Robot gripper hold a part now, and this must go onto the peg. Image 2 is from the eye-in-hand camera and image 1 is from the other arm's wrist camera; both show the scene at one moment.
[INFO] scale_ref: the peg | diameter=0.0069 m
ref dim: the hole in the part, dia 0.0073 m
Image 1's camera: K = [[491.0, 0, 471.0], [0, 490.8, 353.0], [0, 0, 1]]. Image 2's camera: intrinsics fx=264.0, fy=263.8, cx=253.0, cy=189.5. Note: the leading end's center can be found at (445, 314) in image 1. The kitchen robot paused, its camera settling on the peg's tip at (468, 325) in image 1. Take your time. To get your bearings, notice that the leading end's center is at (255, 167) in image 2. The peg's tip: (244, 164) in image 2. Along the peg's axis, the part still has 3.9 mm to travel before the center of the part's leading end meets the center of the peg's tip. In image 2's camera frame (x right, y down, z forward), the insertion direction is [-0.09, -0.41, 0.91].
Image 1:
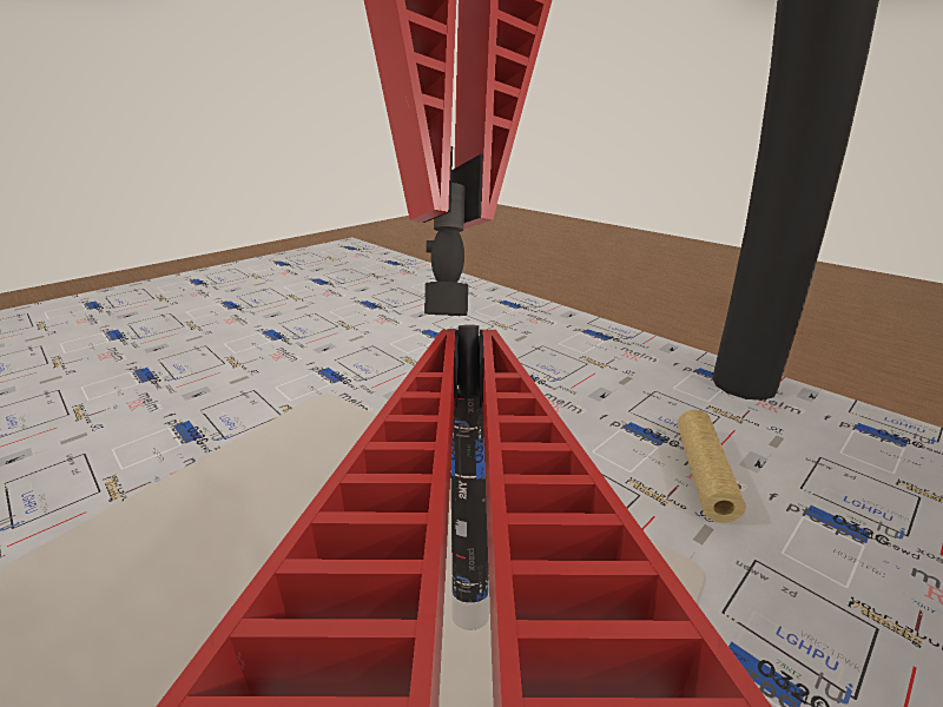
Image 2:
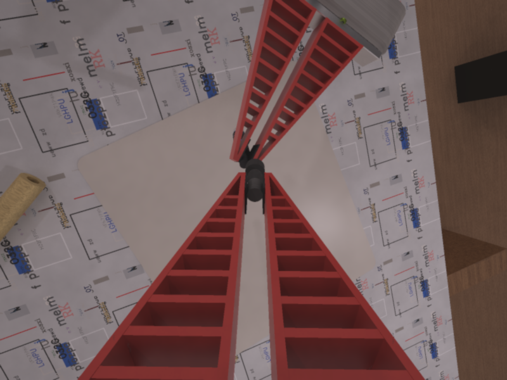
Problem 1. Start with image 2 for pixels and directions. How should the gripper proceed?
Swing the part's tail end 7° to the right and 4° nearer to the camera, pivoting on its leading end. Shift the part 7 mm to the left and 3 mm nearer to the camera. Then guide it straight on.

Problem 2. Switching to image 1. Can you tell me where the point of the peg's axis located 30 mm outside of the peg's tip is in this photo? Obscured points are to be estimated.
(468, 230)

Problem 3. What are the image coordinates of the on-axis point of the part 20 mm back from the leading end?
(448, 250)

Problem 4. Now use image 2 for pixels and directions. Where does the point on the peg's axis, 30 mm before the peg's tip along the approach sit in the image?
(247, 179)

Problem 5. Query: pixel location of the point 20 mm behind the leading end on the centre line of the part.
(254, 179)

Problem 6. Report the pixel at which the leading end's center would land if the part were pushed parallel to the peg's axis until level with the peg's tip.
(254, 165)

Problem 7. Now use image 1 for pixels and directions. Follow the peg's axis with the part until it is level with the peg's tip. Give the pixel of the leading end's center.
(446, 327)

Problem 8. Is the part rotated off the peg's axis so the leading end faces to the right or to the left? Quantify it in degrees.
3° left

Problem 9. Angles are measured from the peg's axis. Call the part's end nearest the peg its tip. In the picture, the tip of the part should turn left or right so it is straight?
right
